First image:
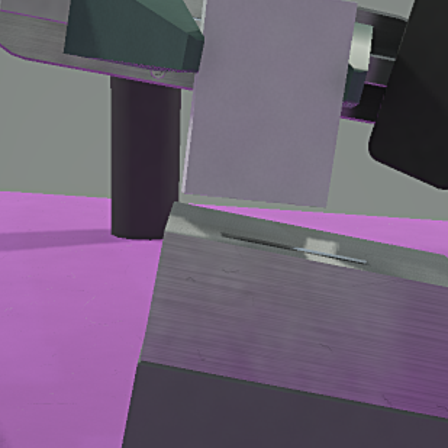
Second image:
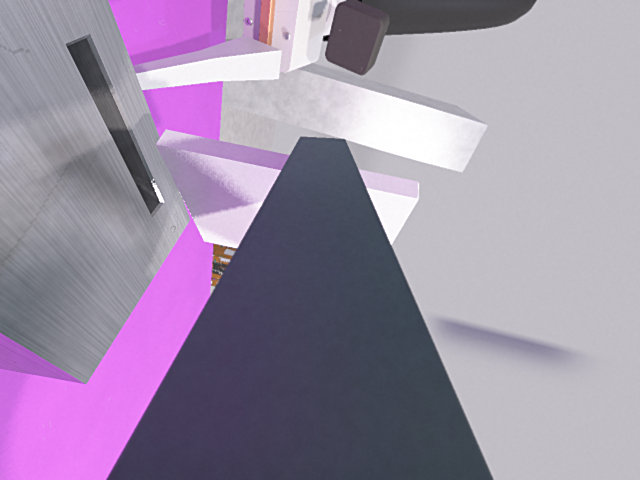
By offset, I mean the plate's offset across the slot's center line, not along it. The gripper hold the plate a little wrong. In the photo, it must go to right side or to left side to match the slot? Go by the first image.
Right side
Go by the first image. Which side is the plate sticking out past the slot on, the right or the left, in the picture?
left
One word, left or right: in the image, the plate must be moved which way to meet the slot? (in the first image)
right
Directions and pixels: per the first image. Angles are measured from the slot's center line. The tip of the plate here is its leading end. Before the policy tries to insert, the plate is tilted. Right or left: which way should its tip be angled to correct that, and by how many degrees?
Left, 4.4 degrees
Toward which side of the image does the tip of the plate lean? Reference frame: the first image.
Right
